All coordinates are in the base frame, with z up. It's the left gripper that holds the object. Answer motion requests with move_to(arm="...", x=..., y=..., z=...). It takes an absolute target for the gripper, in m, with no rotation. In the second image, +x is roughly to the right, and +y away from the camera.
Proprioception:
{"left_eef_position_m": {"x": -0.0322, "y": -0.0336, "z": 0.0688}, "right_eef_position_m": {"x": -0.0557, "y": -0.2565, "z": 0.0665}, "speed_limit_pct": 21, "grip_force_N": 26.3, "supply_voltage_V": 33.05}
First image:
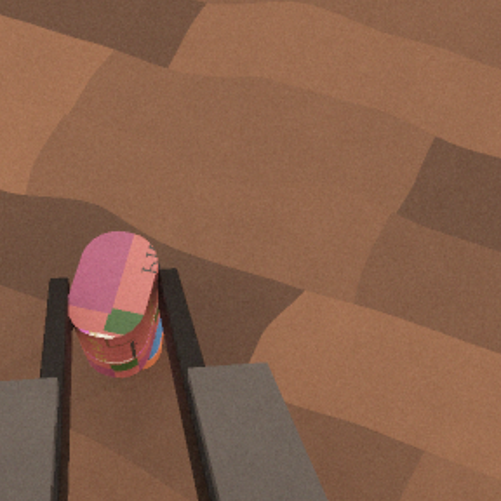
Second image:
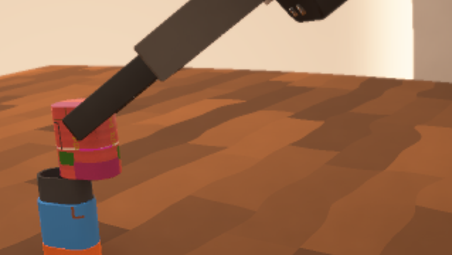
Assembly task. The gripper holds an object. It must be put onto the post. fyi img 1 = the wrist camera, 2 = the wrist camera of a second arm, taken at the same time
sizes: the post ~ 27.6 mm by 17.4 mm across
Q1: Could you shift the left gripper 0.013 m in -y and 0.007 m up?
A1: move_to(arm="left", x=-0.0322, y=-0.0466, z=0.0758)
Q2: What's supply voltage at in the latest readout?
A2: 33.05 V
